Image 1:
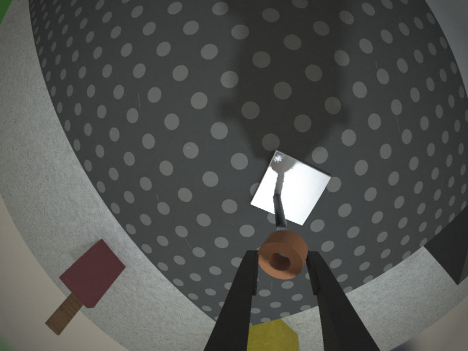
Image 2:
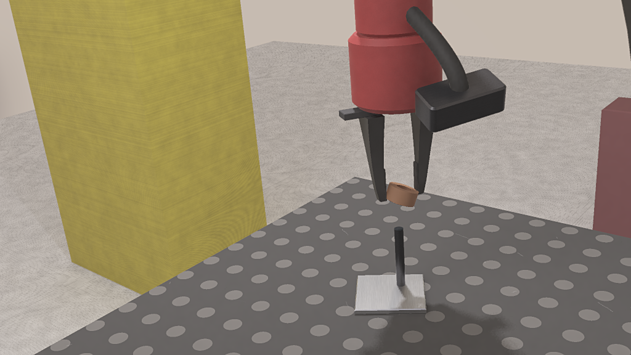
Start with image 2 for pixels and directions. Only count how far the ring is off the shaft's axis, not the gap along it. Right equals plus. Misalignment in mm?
1.6 mm
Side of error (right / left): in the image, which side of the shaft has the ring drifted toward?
Right
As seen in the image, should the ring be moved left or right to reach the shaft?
Left
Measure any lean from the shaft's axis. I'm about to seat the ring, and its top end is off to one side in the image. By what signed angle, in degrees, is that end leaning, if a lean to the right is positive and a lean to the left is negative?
20°
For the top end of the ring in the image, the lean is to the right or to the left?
right
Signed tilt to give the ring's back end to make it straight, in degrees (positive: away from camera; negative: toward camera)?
-10°
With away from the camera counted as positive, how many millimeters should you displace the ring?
3.7 mm
